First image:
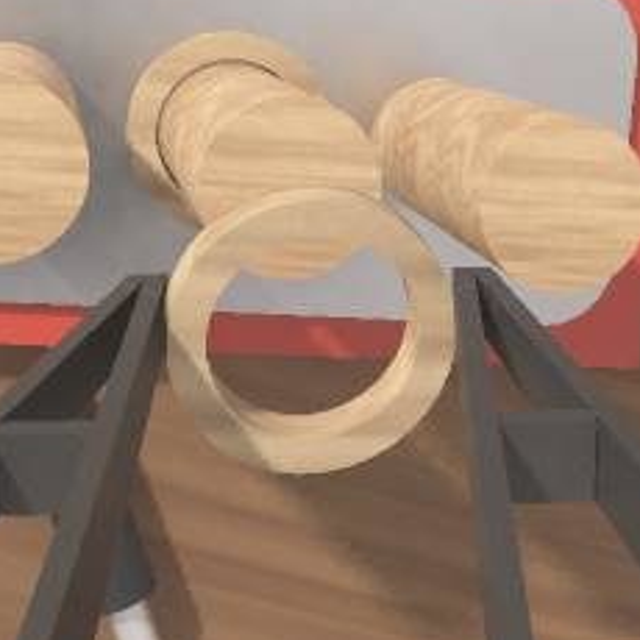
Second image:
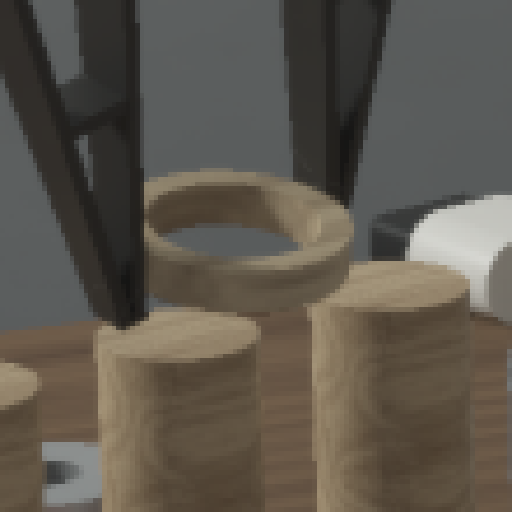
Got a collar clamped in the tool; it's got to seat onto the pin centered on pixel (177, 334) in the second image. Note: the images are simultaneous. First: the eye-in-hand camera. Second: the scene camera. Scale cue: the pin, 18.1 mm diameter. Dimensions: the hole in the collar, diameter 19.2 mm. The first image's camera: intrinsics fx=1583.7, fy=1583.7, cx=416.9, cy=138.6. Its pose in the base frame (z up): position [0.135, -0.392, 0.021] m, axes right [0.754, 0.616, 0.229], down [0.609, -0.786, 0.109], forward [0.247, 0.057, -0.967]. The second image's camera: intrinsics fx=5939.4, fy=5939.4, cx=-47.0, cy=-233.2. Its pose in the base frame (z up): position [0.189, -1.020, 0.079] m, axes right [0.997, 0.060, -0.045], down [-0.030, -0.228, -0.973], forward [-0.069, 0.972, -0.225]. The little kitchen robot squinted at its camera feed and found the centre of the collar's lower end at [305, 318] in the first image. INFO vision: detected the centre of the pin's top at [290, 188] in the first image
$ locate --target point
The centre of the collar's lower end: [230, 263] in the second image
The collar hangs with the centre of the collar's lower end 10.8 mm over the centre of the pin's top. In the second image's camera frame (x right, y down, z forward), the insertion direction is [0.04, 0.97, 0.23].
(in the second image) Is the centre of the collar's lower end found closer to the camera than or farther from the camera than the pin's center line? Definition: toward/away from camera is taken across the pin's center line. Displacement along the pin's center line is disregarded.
closer
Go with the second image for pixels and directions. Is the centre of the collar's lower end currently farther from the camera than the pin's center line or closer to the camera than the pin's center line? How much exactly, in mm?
closer, 8.6 mm
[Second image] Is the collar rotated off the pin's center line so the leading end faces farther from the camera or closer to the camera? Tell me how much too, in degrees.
farther, 7 deg
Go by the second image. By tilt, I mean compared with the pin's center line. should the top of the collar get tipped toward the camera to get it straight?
no
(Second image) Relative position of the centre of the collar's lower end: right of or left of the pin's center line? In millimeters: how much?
right, 6.1 mm
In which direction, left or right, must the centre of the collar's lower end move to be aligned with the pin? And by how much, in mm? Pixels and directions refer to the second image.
left, 6.1 mm
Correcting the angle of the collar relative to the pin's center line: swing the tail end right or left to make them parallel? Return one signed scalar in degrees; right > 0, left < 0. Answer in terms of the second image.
-5
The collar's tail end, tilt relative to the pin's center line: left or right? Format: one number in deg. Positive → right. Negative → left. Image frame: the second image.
5
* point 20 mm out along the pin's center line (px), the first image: [326, 220]
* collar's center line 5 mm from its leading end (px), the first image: [314, 339]
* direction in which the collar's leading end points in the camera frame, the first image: [-0.22, -0.26, 0.94]
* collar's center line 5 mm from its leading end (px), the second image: [233, 221]
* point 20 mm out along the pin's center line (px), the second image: [170, 161]
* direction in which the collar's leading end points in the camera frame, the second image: [-0.04, 0.94, 0.35]
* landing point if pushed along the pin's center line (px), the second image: [233, 357]
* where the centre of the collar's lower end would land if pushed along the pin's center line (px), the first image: [287, 294]
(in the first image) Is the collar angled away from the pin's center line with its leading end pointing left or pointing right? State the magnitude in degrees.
0 deg
